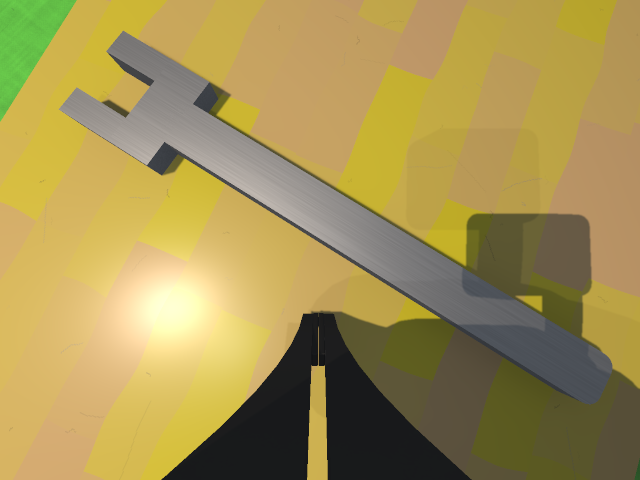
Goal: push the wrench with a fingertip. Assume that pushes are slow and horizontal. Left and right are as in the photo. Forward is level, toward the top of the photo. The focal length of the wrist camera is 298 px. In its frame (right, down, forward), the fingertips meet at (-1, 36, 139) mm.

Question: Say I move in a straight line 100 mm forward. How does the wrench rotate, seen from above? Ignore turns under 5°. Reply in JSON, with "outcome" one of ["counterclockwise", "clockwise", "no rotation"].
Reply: {"outcome": "counterclockwise"}
